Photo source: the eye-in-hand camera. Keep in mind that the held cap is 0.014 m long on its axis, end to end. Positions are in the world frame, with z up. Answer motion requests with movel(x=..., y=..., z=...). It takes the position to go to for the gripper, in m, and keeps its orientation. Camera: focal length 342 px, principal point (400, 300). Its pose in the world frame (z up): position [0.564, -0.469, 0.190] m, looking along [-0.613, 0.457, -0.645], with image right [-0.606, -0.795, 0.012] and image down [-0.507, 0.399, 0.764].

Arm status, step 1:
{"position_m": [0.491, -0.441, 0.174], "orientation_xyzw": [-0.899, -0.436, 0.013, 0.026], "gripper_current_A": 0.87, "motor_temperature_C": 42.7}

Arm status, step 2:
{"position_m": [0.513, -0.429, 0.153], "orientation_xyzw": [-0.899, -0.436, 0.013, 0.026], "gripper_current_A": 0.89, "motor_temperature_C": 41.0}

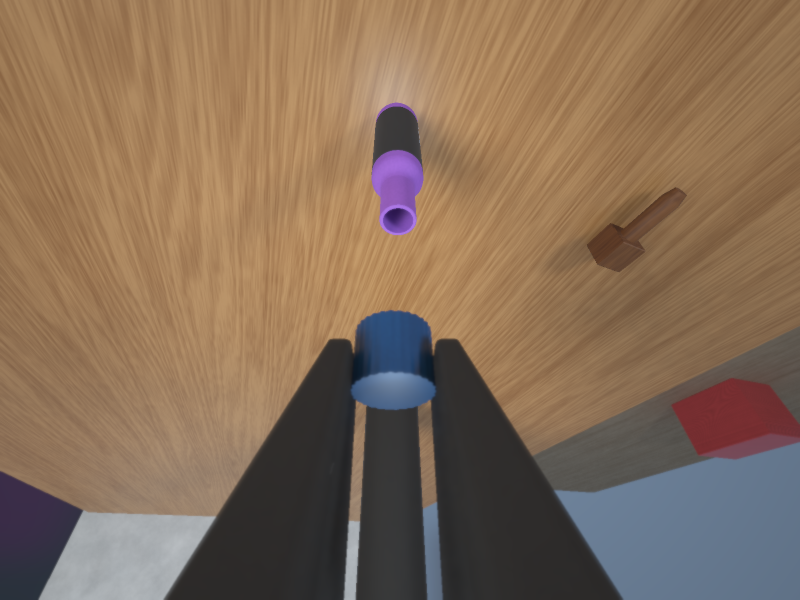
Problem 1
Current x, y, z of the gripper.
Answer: [0.513, -0.429, 0.153]
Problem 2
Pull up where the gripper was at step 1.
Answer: [0.491, -0.441, 0.174]
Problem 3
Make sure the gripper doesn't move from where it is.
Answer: movel(x=0.513, y=-0.429, z=0.153)
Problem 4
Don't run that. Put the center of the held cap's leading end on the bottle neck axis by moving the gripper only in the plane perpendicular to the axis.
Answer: movel(x=0.512, y=-0.430, z=0.153)
